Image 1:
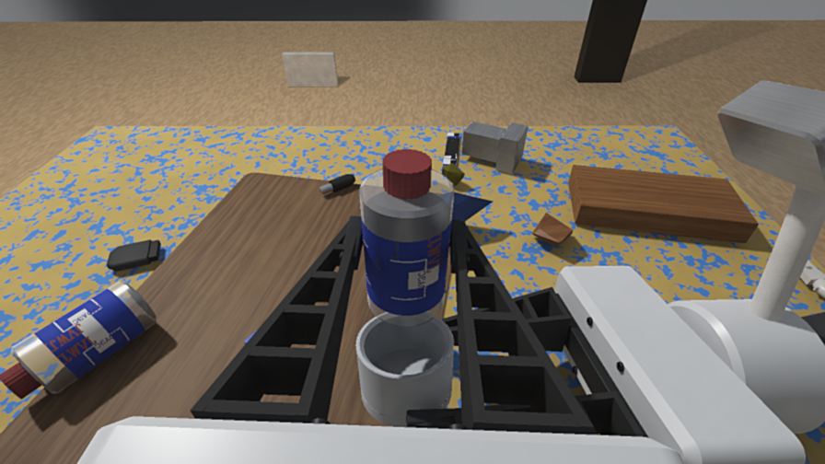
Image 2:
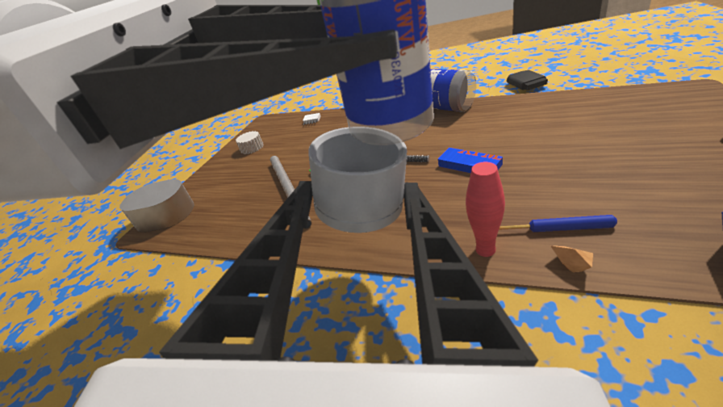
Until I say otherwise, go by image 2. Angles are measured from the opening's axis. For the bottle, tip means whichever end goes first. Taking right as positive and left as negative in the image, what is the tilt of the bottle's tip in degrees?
10°
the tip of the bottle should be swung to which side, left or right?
left
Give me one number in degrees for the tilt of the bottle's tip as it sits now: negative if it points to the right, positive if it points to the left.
-10°
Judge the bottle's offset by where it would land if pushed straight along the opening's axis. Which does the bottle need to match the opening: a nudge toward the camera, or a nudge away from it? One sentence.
It needs a nudge away from the camera.
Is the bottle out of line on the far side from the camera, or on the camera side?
On the camera side, 1.7 mm.
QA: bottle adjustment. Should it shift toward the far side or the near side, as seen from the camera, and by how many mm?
Far side, 1.7 mm
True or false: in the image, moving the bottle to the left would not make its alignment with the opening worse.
True
